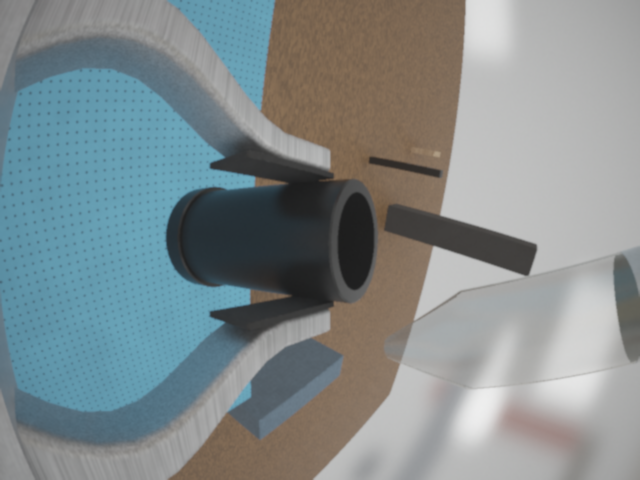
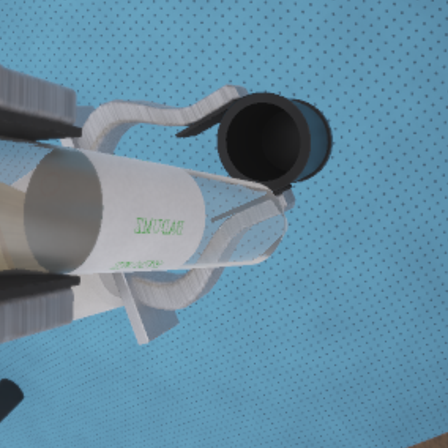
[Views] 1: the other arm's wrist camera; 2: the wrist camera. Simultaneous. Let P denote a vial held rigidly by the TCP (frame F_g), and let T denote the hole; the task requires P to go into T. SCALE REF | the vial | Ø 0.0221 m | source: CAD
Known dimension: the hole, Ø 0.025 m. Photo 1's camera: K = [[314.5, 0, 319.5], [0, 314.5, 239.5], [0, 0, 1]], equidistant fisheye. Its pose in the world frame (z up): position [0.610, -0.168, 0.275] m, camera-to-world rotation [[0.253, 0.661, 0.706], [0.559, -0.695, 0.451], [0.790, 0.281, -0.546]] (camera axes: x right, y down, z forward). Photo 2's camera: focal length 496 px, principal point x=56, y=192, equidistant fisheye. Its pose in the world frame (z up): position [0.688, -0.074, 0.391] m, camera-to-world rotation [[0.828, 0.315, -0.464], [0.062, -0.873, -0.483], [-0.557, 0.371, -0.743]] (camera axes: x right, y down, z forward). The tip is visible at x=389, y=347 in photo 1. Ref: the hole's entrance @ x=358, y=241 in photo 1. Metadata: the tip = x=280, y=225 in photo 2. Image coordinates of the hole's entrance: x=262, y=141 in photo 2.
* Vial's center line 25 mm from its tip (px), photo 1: x=490, y=336
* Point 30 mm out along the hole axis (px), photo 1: x=479, y=244
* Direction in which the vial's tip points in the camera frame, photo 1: [-0.76, 0.24, 0.61]
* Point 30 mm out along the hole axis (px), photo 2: x=236, y=143
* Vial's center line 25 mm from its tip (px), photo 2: x=237, y=222
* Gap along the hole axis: 10.4 mm
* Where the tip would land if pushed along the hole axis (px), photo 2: x=286, y=220
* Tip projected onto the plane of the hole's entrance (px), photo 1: x=350, y=341
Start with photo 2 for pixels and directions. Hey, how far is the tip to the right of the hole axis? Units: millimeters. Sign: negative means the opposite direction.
+9.2
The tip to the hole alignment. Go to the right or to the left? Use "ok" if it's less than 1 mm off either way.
Left
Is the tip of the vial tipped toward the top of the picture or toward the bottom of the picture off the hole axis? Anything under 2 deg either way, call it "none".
Down
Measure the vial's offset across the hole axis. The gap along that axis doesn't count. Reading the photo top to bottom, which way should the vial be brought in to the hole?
Toward the top
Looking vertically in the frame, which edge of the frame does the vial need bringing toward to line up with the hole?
The top edge
